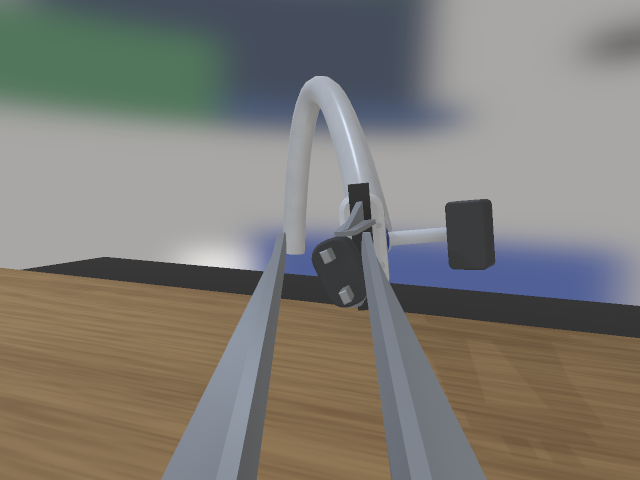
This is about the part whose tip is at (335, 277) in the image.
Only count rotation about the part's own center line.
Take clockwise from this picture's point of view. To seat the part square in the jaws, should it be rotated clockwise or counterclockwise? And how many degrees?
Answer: clockwise, 21.0°
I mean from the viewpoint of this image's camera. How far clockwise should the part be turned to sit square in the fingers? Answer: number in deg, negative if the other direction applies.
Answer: +21.0
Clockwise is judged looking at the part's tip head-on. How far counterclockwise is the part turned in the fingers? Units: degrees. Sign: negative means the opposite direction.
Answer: +21.0
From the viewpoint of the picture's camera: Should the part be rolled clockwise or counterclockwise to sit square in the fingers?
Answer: clockwise
